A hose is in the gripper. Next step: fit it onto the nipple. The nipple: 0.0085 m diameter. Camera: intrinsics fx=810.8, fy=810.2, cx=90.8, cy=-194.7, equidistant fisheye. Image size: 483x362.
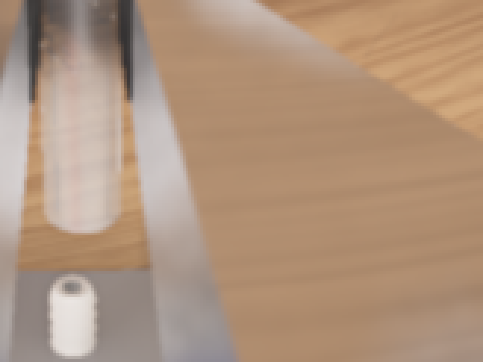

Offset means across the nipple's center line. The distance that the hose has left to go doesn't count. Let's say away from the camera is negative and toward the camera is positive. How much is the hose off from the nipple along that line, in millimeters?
+3 mm

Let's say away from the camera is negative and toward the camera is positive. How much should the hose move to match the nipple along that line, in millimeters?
-3 mm

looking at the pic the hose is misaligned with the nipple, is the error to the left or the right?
to the right
